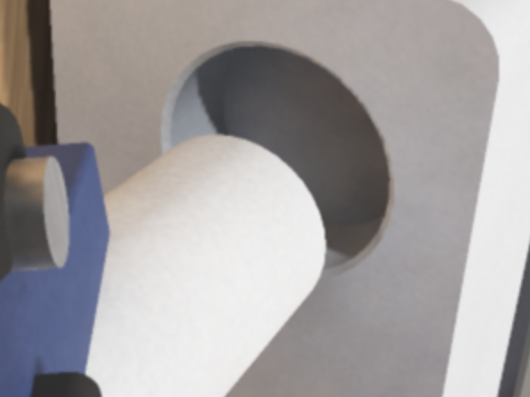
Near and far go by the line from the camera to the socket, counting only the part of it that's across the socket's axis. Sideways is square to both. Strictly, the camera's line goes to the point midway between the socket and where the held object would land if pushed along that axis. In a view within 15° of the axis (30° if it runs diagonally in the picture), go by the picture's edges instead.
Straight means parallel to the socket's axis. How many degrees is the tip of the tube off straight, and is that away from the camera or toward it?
4°, away from the camera
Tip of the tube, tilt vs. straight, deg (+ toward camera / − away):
-4°
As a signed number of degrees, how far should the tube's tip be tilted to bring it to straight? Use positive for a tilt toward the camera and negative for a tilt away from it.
+4°
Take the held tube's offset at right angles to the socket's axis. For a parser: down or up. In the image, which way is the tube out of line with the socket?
down
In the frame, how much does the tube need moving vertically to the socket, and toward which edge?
2.0 mm, toward the top edge
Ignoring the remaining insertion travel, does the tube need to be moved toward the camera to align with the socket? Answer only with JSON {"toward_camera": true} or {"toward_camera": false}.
{"toward_camera": true}
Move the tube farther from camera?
No
